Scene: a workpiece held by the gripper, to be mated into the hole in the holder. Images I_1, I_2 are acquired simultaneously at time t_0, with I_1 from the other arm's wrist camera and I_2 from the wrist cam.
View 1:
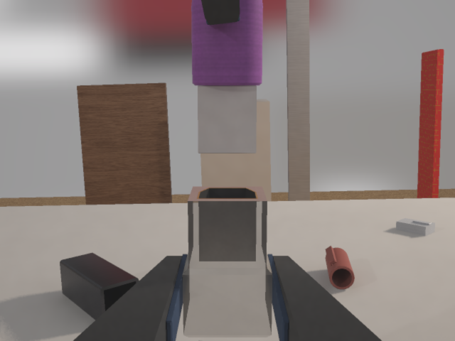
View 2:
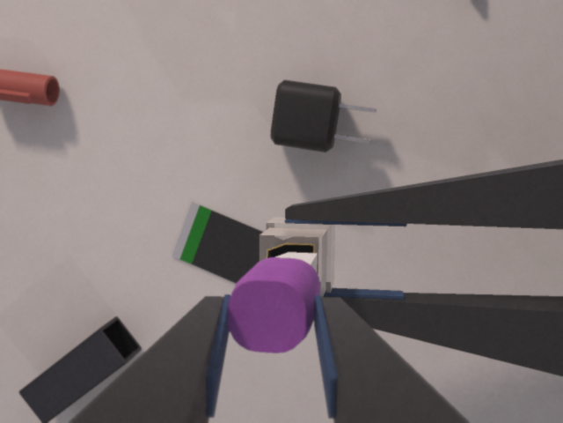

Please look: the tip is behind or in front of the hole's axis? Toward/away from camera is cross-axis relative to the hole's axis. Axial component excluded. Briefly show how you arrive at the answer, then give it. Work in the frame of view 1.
View 1: tip at [227, 150], hole at [227, 193]
View 2: tip at [293, 277], hole at [290, 268]
Let g be the gap along the axis, d the offset away from view 1's camera, and s the offset to the right in view 1
s ≈ -0.1 mm
In view 1 it looks 11.6 mm out along the axis: 0.98 g + 0.2 d = 11.6
In view 2 it looks 2.2 mm across the axis (right is positive): -0.82 d - 0.57 s = 2.2
Solving: g = 12.4 mm, d = -2.6 mm
Final answer: in front
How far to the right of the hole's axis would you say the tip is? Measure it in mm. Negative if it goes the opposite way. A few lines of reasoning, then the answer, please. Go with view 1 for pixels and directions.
Tip at [227, 150], hole at [227, 193]
Gap along the axis ≈ 12.4 mm
Pushed straight in, it lands at [227, 195]
Its miss has a component of 0.3 px to the left
Scale that way ≈ 3.6 px/mm
Offset = 0.3 / 3.6 = 0.1 mm
Final answer: -0.1
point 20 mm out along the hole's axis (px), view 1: [227, 121]
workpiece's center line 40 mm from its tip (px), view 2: [269, 313]
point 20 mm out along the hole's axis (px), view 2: [280, 282]
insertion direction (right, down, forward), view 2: [0.16, -0.10, 0.98]
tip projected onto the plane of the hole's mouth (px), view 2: [298, 269]
